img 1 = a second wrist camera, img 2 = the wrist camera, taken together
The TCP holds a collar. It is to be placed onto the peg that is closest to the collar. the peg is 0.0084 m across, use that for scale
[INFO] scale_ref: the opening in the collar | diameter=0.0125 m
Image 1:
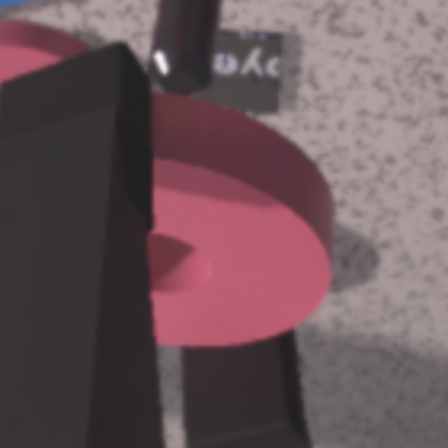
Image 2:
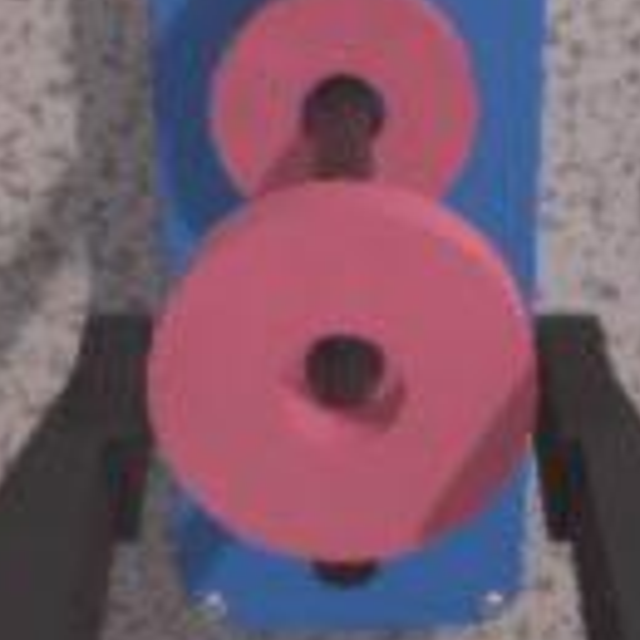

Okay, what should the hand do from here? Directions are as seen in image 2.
Tilt the collar's tail end 2.3° away from the camera, pivoting on its leading end. Then push it straight on.
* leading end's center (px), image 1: (166,202)
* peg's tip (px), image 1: (178,83)
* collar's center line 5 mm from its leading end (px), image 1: (159,238)
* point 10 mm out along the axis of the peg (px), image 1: (168,145)
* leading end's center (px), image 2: (343,354)
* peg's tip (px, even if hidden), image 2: (342,269)
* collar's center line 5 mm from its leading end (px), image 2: (342,376)
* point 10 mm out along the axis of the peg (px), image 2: (342,309)
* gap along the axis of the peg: 1.9 cm
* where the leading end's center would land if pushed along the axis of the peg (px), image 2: (343,277)
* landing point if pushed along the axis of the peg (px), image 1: (184,81)
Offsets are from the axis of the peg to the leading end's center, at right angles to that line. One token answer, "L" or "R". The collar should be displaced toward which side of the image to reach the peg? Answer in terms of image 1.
L
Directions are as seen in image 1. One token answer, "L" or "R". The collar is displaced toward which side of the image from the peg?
R
